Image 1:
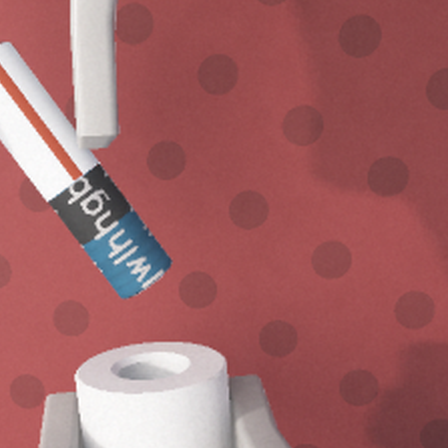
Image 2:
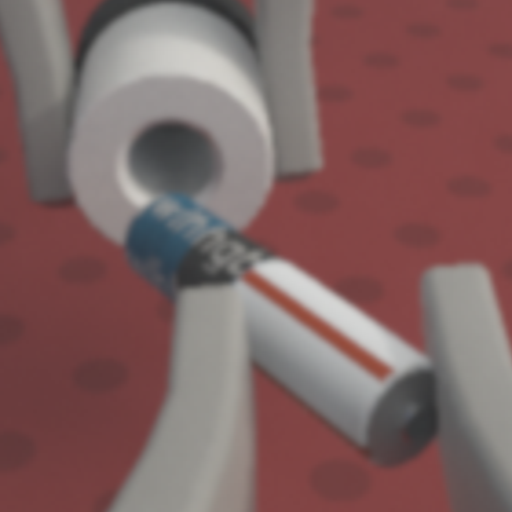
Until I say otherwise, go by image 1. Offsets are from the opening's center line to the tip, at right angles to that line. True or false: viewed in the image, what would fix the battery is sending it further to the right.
False

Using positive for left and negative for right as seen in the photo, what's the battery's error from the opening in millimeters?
-1 mm

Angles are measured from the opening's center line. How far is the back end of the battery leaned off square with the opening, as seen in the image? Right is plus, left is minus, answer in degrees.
-30.6°

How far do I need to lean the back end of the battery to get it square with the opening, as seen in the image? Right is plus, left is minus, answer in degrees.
30.6°

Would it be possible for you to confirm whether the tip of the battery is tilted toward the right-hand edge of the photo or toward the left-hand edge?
It is tilted toward the right-hand edge.

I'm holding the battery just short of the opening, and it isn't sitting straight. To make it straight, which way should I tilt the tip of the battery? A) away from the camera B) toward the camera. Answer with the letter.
A

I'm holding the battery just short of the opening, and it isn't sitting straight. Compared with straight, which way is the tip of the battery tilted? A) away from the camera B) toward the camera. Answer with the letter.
B

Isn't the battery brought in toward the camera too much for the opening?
No

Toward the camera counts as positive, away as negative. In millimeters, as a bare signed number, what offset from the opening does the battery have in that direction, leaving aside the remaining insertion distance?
-2
